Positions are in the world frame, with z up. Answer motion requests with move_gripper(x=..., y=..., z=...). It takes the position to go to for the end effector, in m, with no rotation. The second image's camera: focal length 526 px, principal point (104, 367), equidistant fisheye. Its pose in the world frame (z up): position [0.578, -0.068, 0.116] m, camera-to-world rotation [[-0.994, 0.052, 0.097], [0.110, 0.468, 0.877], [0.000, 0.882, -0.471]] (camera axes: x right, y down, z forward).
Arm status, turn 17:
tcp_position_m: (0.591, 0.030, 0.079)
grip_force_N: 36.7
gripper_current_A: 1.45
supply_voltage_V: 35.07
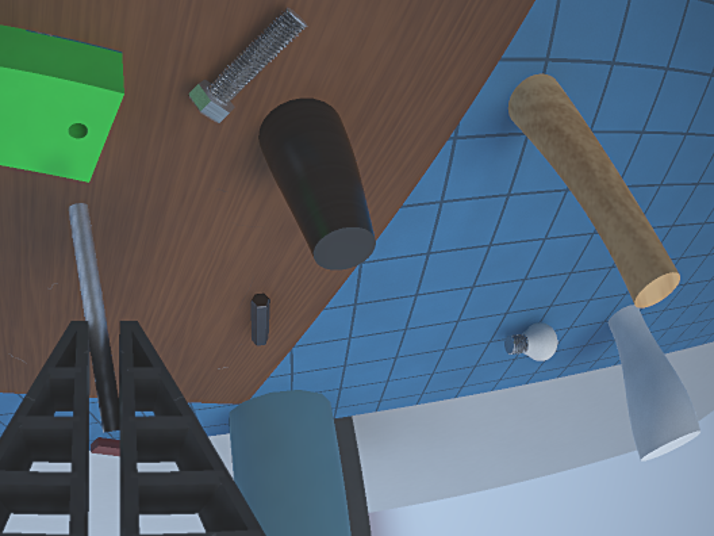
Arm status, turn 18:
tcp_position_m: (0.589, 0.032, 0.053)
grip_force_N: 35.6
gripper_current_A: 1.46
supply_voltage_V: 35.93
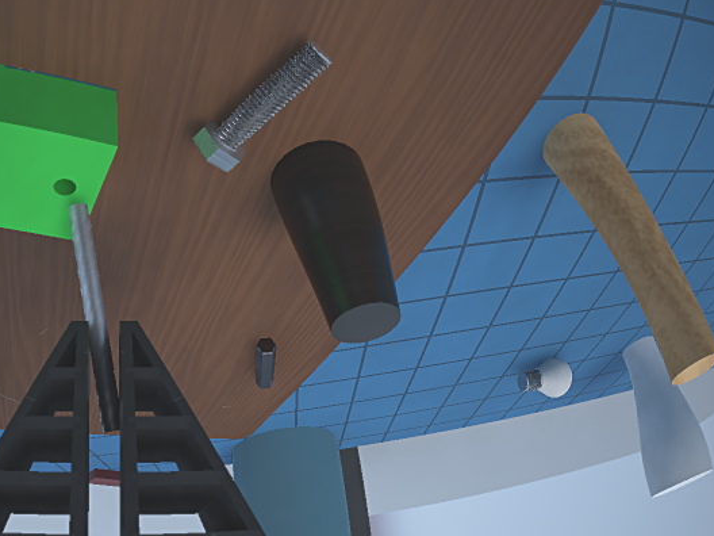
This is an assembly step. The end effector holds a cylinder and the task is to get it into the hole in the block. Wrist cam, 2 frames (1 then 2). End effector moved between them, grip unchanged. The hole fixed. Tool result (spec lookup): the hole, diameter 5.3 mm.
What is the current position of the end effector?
(0.589, 0.032, 0.053)
